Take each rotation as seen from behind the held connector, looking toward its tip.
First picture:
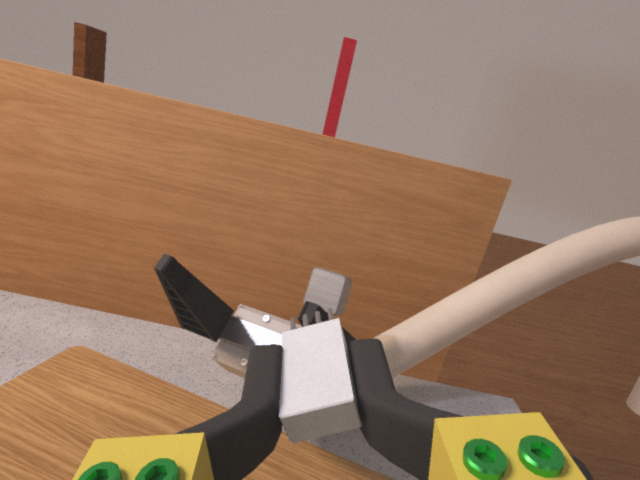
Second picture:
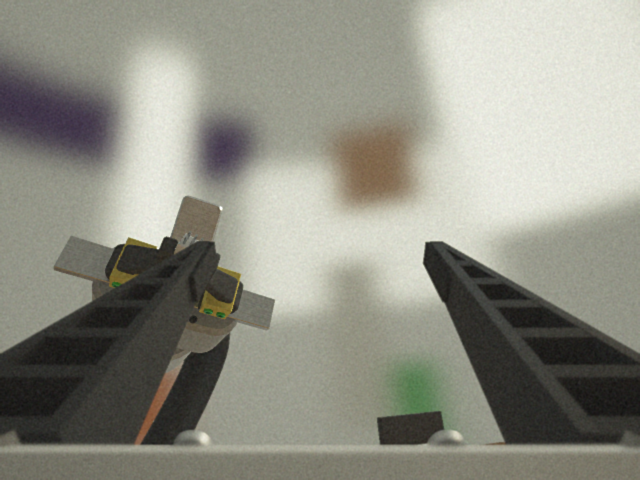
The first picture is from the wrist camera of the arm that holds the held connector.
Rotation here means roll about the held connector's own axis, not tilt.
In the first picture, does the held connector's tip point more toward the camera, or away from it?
Away
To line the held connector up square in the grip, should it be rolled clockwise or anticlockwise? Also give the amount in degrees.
12° clockwise
